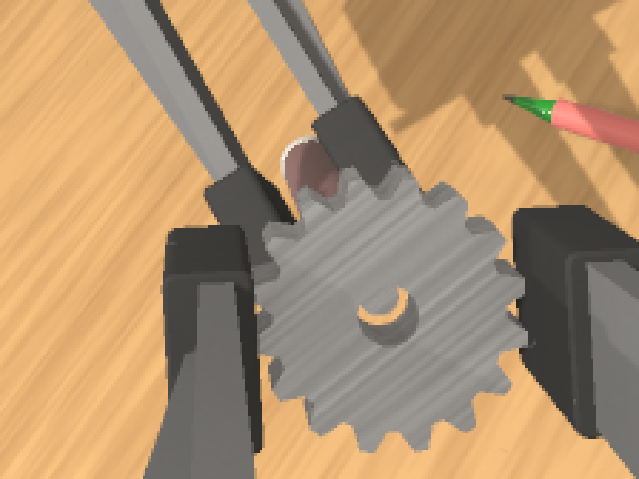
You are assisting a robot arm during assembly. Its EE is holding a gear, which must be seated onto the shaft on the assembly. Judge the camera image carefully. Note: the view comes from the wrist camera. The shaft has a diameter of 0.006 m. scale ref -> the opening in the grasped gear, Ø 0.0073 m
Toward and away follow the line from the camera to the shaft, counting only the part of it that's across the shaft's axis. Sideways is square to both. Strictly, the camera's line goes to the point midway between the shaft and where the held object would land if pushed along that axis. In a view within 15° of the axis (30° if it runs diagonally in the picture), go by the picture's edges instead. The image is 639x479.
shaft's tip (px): (378, 295)
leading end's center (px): (378, 296)
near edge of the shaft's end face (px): (369, 277)
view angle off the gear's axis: 18.2 degrees
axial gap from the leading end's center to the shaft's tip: 26.2 mm
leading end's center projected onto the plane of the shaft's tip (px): (351, 244)
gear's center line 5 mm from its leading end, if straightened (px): (384, 308)
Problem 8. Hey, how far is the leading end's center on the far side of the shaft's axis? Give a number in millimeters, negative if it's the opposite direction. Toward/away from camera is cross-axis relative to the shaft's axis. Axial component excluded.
-8.5
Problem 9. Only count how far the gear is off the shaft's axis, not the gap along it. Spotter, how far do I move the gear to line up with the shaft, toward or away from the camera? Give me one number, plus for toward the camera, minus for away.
-8.5 mm
